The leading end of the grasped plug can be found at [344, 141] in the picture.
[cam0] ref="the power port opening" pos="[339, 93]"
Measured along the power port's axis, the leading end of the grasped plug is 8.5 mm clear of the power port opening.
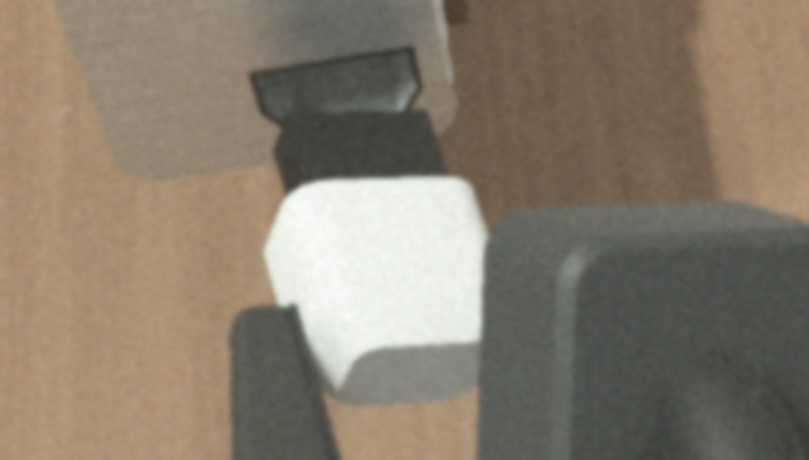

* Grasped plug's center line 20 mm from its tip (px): [378, 253]
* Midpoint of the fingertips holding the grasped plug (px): [389, 308]
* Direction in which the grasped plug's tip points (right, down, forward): [-0.29, -0.76, 0.58]
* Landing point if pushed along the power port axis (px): [339, 93]

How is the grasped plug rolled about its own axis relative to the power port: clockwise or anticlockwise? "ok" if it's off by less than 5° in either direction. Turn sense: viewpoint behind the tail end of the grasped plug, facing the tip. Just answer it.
Clockwise

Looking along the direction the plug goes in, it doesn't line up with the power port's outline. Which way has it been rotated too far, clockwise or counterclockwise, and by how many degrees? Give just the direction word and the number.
clockwise 25

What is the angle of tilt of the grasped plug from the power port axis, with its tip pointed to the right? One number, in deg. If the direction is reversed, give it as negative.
-9

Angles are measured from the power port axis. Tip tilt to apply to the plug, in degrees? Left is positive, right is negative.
-9°
